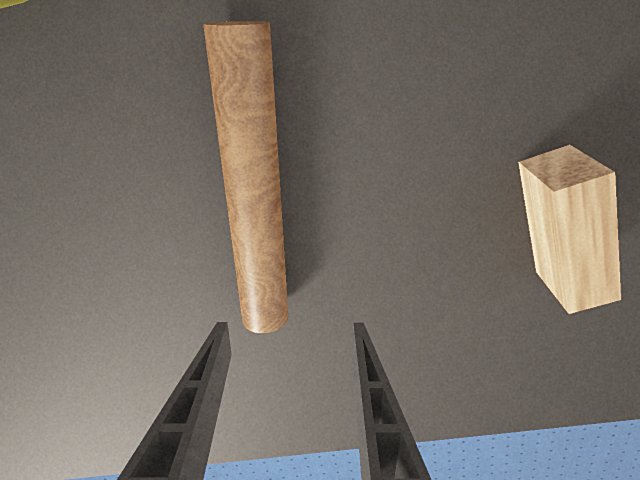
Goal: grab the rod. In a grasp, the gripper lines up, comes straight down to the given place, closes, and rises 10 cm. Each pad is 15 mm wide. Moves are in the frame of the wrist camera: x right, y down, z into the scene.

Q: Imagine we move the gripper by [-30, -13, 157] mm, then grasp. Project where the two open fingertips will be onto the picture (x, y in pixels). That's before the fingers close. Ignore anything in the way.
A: [233, 270] and [294, 271]

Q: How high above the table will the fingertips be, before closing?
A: 9 mm

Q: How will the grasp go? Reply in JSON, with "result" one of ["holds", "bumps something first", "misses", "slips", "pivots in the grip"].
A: {"result": "holds"}

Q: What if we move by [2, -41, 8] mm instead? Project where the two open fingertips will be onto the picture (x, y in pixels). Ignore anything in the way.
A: [239, 224] and [356, 225]

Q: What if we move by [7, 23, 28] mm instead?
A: [261, 378] and [364, 378]

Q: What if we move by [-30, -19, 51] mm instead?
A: [189, 274] and [281, 274]
